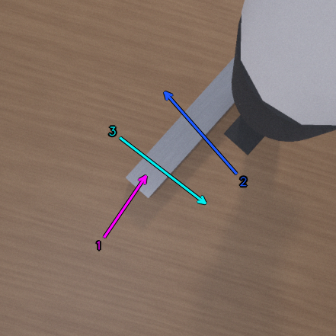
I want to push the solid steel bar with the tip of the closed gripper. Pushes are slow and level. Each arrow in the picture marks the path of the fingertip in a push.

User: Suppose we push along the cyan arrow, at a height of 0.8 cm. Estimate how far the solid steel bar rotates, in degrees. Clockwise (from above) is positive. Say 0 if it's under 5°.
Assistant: -46
